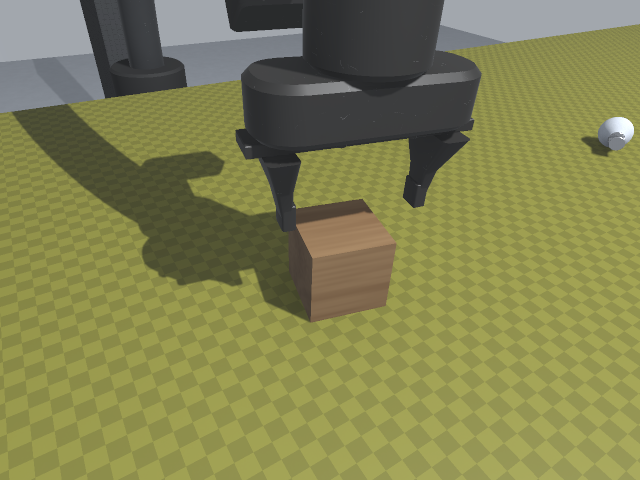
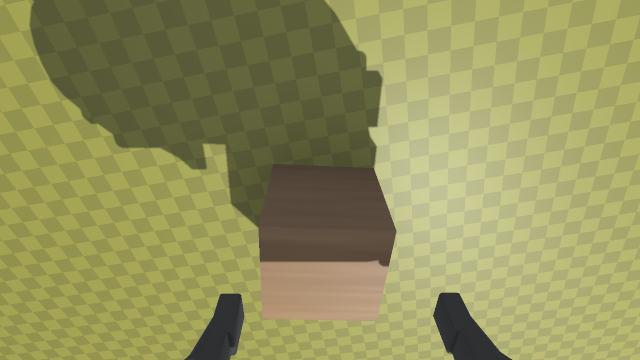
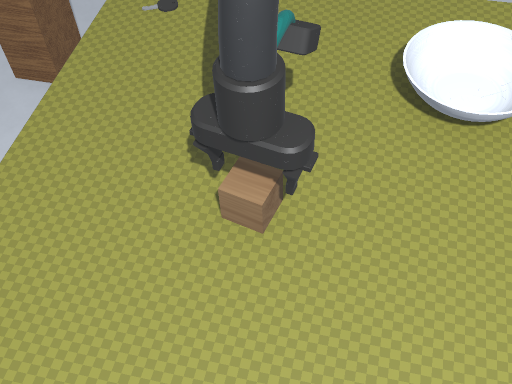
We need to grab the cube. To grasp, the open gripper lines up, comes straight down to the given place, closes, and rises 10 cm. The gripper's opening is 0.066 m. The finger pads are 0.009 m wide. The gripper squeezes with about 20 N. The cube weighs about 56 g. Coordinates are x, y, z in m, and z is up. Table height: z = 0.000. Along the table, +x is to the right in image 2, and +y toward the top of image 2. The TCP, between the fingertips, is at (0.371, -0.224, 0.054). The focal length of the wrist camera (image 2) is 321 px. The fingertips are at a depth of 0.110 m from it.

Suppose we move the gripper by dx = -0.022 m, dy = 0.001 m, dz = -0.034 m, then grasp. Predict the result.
A finger hits the cube on the way in.

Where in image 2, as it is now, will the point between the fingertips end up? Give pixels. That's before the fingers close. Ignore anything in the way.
(282, 237)

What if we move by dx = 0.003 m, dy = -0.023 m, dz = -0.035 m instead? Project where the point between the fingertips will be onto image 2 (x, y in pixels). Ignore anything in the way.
(340, 276)

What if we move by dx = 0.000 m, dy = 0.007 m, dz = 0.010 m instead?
(343, 317)

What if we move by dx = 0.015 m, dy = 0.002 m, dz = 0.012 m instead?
(391, 332)

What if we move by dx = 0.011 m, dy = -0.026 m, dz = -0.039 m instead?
(355, 274)
